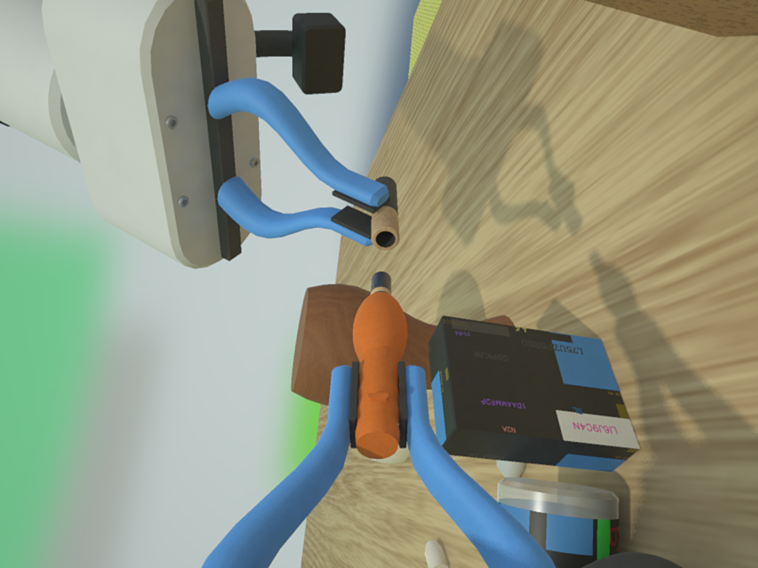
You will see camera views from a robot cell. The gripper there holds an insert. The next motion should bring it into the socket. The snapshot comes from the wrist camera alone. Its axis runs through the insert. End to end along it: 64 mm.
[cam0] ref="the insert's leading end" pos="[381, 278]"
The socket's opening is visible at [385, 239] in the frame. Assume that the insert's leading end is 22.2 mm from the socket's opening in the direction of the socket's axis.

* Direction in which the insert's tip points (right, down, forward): [0.02, -0.57, 0.82]
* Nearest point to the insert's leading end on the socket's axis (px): [386, 279]
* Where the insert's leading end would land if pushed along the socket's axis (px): [381, 239]
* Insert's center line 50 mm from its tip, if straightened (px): [382, 406]
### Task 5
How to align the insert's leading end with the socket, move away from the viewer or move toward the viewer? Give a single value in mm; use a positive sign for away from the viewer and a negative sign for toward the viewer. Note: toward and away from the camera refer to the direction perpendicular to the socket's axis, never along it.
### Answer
0.1
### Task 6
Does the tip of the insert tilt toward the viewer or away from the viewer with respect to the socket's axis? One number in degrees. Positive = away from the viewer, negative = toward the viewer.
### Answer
3.0
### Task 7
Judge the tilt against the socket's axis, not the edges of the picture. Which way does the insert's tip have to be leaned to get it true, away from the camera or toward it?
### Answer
Toward
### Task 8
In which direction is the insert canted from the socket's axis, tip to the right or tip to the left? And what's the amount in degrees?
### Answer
Right, 1.0 degrees
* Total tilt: 3.2 degrees
